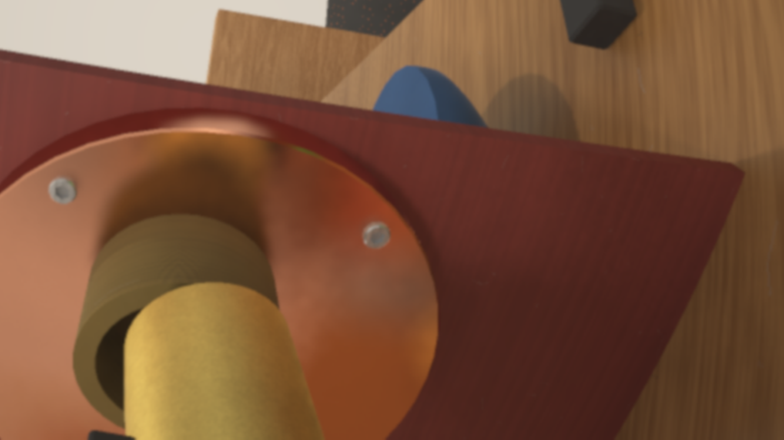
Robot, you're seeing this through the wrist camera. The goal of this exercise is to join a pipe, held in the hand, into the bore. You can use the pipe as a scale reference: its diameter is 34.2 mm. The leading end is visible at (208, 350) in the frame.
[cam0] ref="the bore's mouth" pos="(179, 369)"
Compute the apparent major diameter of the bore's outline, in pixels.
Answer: 170 px

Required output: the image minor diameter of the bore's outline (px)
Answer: 125 px

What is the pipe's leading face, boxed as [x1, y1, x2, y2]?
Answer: [124, 282, 289, 410]

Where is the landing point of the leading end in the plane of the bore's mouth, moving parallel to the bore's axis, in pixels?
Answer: (207, 326)

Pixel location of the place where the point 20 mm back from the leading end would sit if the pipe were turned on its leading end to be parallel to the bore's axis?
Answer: (210, 417)

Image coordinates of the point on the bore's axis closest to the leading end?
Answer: (179, 394)

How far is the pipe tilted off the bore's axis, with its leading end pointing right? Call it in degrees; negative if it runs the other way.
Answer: -5

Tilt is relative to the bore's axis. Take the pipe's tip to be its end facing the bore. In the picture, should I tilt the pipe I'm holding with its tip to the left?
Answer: No

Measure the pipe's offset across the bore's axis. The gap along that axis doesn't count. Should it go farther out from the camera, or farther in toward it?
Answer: Farther out from the camera, 13 mm.

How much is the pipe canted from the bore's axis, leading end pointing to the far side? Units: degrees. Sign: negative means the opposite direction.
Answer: 1

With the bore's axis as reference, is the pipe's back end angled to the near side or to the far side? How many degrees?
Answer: Near side, 1°
